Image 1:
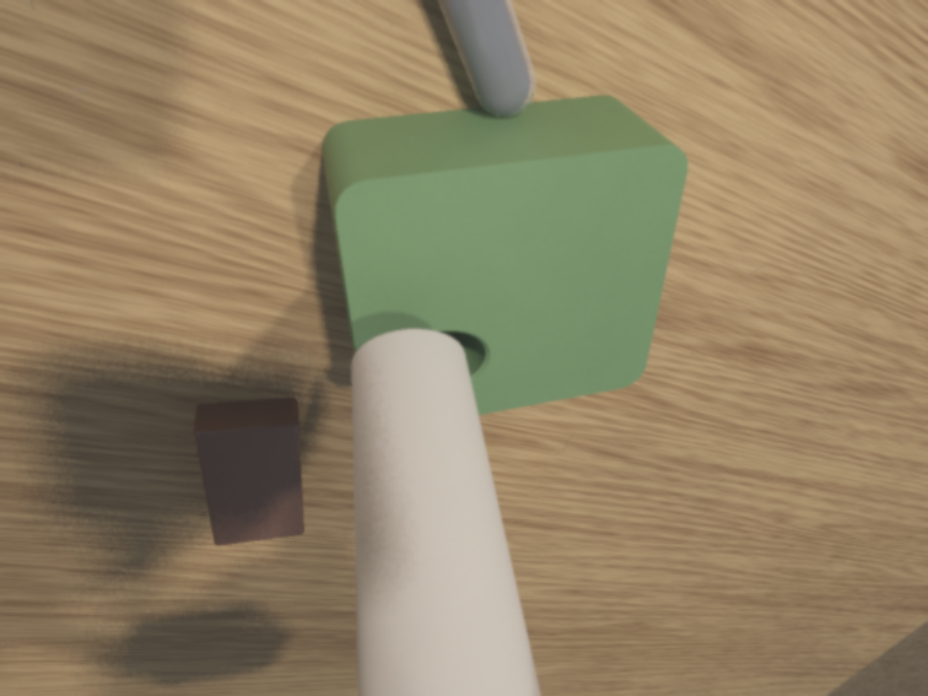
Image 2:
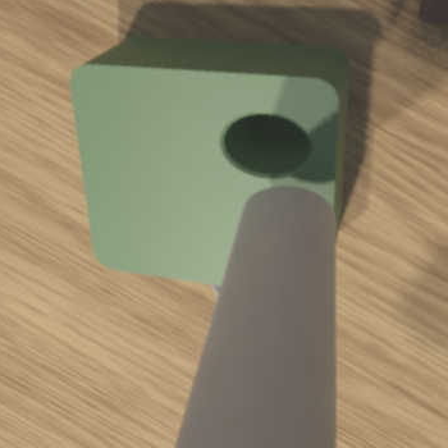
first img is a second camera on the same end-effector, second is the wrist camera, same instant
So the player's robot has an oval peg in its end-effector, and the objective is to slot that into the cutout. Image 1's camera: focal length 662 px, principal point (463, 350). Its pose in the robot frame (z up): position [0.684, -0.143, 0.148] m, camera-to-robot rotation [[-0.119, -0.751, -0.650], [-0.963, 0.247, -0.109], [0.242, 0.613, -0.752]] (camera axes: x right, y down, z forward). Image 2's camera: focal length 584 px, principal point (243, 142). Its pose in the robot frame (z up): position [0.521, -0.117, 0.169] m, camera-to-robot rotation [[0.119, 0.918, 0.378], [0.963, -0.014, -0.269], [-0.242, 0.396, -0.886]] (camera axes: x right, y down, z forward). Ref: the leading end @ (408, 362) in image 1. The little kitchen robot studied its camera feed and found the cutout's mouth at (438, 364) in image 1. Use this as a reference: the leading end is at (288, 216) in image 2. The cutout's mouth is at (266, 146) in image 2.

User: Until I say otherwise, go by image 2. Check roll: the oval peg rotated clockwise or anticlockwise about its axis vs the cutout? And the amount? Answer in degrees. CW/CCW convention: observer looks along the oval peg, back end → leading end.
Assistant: 1 deg clockwise
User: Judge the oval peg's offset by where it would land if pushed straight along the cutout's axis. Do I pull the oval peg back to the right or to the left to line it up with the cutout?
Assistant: left
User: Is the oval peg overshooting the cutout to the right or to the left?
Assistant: right
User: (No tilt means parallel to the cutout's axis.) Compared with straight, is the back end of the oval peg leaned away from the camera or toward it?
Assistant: Toward the camera
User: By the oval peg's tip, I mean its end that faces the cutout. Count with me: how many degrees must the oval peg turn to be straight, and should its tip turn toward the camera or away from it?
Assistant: 3 degrees, toward the camera.
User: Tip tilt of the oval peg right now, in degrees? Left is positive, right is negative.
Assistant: +5°
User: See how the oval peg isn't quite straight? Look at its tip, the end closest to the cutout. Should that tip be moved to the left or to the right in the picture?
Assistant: Right
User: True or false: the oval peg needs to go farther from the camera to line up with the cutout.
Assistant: False
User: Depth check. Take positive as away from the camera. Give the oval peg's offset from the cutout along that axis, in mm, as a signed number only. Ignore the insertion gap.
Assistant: +9.3
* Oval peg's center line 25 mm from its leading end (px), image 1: (419, 453)
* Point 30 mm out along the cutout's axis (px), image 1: (470, 457)
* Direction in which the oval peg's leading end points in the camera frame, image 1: [-0.14, -0.63, 0.76]
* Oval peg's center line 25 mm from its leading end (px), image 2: (280, 276)
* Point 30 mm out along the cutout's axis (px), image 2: (237, 201)
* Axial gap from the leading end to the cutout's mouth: 12.8 mm
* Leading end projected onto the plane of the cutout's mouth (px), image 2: (296, 192)
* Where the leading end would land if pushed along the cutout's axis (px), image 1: (398, 326)
